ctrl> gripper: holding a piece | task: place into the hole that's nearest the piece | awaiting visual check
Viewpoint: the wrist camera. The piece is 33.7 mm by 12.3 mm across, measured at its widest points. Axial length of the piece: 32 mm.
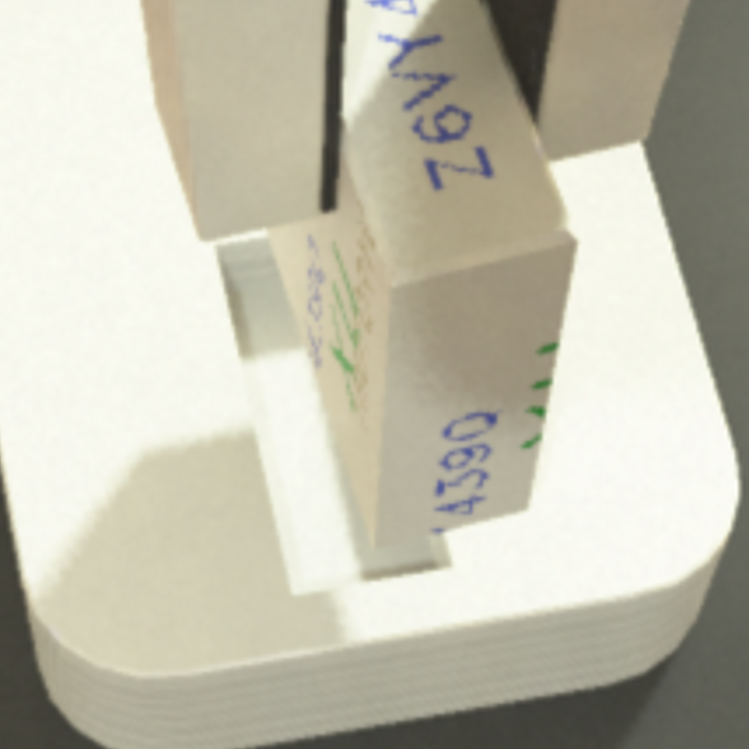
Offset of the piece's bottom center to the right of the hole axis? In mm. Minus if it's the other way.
4

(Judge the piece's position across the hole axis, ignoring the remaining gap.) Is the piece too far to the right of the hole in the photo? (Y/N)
Y

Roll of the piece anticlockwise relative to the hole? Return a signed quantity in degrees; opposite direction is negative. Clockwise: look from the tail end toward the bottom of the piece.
5

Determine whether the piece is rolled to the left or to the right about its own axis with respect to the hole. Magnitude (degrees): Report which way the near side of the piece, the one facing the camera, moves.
Right, 5°

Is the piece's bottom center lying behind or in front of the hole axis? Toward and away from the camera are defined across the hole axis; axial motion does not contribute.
In front

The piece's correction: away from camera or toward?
Away from the camera.

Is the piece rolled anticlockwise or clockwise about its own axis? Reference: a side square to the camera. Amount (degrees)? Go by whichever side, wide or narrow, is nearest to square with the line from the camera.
Anticlockwise, 20°

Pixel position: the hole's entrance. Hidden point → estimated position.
(330, 401)

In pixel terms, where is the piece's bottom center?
(387, 354)

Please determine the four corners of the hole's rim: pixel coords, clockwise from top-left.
(213, 244), (366, 219), (454, 567), (292, 595)

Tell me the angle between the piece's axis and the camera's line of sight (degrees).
36°

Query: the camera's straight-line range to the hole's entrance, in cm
18.9 cm

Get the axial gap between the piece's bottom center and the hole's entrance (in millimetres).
11 mm

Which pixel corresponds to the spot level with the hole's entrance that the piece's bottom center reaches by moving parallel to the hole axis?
(379, 439)
